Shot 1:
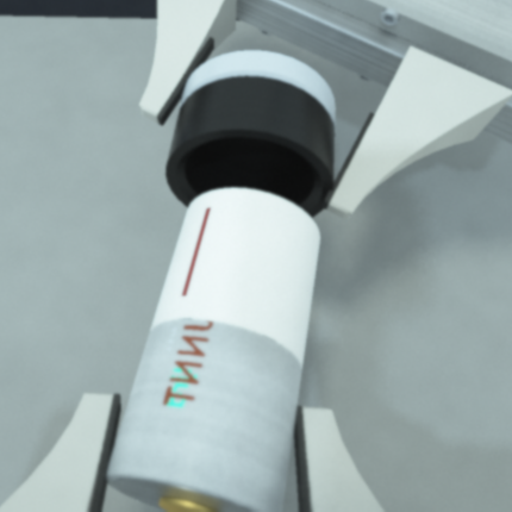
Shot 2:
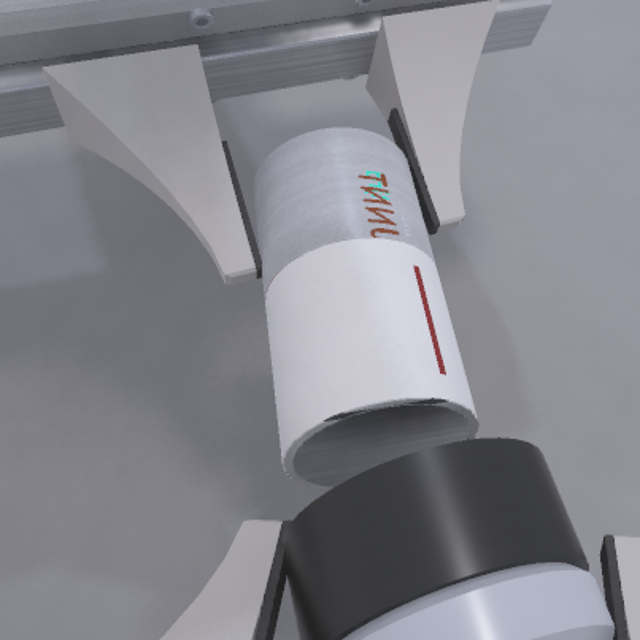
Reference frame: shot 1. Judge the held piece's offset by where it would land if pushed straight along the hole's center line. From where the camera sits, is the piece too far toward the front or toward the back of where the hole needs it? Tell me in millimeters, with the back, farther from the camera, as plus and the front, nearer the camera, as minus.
+2 mm
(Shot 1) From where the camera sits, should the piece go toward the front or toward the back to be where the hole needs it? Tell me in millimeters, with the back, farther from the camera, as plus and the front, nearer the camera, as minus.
-2 mm
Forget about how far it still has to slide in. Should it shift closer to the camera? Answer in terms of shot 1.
Yes
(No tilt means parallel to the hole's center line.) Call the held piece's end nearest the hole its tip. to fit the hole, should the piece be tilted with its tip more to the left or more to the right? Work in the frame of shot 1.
left
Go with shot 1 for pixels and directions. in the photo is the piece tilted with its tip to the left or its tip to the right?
right
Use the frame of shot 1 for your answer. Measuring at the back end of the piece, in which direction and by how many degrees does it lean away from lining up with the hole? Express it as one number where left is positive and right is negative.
+5°
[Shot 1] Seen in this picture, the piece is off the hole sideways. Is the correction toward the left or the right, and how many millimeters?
Toward the left, 2 mm
